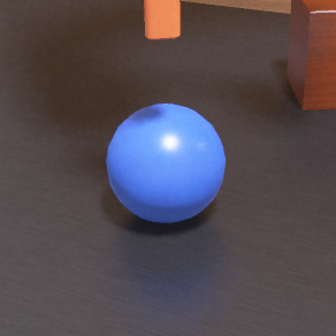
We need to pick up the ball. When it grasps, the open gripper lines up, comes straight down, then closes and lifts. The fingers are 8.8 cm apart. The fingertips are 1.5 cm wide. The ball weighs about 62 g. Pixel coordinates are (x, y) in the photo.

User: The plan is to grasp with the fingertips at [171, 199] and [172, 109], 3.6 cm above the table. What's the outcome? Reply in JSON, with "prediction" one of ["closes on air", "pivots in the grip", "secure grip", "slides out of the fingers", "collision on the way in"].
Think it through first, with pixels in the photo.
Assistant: Way in: clear.
The fingers overlap it by 2.2 cm from their tips.
Width at the pads: 5.5 cm
Once gripped, the pads press on it about 10° from head-on.
Weight: about 62 g
Center of mass: [165, 163], 0.3 cm horizontally from the middle of where it's gripped
The pads can hold that.
Answer: {"prediction": "secure grip"}
